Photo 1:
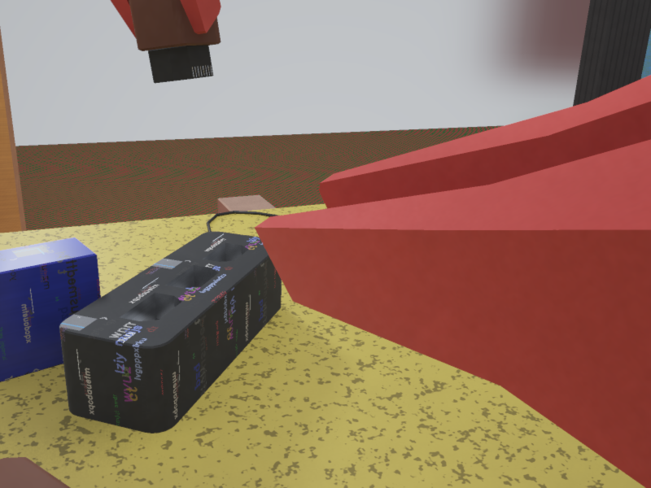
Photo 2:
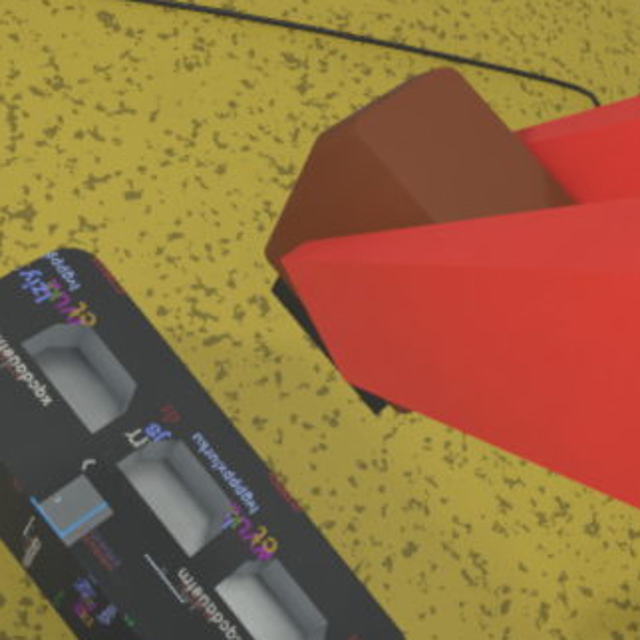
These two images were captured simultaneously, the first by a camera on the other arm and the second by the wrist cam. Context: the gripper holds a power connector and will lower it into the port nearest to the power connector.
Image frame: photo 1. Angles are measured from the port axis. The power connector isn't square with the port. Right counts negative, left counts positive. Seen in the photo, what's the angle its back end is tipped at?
8°
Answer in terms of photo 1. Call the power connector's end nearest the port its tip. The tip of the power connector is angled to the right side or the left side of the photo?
It is angled to the right side.
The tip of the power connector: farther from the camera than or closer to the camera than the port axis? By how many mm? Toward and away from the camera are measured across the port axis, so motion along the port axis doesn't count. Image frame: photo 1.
closer, 4.5 mm
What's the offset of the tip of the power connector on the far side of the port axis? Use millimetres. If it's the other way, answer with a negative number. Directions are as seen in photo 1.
-4.5
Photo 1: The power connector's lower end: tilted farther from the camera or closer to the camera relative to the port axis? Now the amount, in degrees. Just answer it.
closer, 5 degrees
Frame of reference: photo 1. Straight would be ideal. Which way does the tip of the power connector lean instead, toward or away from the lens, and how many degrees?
Toward the lens, 5°
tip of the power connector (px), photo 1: (186, 79)
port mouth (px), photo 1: (195, 277)
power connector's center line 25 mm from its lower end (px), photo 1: (174, 6)
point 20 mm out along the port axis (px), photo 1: (193, 231)
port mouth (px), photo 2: (179, 490)
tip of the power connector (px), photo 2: (356, 327)
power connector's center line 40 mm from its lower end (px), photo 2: (457, 194)
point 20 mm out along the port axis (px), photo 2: (208, 455)
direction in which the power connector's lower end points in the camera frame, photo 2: [-0.32, 0.41, 0.86]
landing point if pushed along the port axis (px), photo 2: (199, 500)
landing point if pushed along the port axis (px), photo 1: (194, 281)
